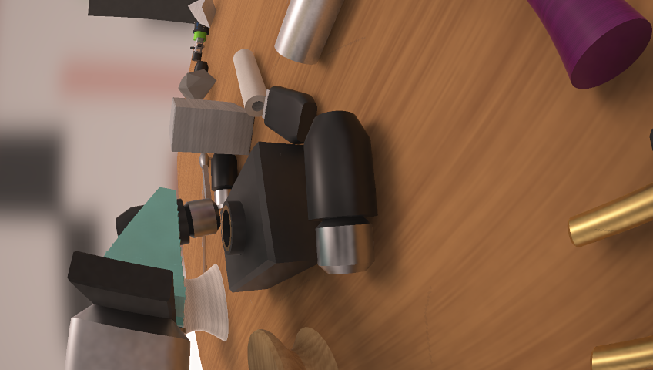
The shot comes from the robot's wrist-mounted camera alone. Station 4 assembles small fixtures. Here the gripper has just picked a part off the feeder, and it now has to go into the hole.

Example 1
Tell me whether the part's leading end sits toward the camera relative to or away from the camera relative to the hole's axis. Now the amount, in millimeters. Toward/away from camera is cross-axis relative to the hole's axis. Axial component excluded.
away, 0.6 mm
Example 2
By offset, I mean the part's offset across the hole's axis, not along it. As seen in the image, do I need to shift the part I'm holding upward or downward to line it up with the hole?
downward
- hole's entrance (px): (226, 228)
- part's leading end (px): (216, 214)
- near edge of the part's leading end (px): (219, 214)
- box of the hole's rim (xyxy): [222, 209, 230, 246]
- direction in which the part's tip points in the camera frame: [0.83, -0.15, 0.54]
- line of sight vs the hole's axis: 77.7°
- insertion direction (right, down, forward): [0.87, 0.01, 0.49]
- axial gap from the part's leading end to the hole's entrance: 3.7 mm
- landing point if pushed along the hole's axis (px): (225, 214)
